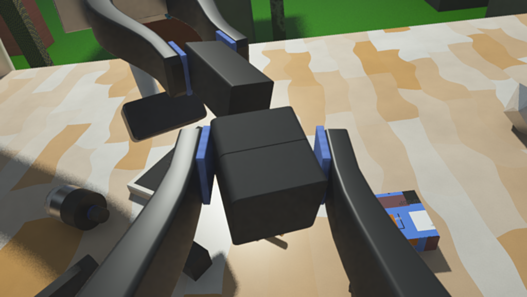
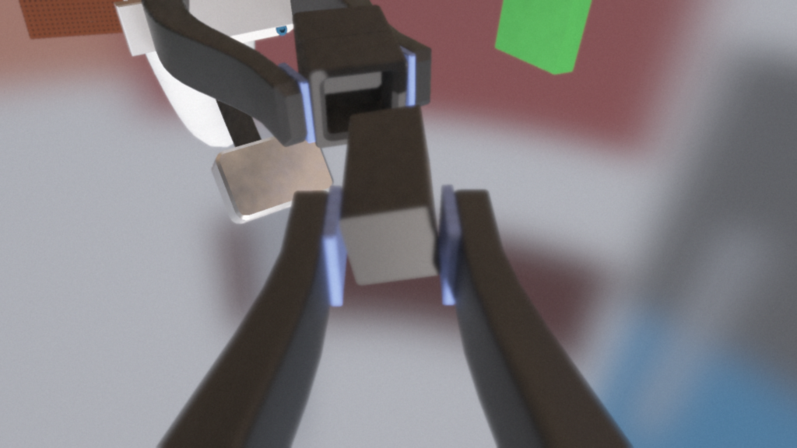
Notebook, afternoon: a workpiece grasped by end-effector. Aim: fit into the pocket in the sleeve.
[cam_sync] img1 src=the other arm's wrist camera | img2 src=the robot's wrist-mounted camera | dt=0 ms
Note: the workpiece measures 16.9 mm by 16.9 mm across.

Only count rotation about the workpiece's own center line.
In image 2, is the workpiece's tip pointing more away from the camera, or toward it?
away
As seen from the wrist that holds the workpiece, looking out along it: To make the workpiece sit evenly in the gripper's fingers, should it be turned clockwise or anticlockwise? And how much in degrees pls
10° clockwise
